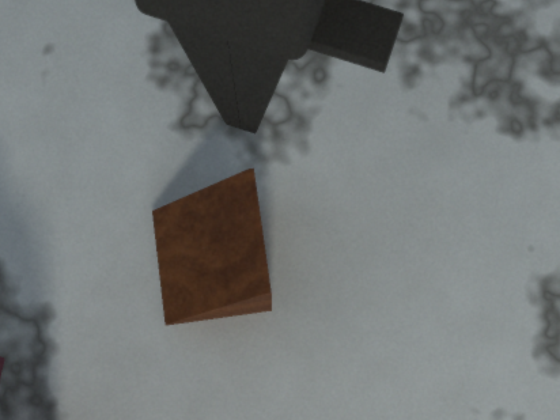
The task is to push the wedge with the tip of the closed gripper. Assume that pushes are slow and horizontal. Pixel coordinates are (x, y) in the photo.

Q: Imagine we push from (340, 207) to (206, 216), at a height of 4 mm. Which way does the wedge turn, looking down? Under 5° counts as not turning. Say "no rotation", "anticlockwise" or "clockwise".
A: anticlockwise
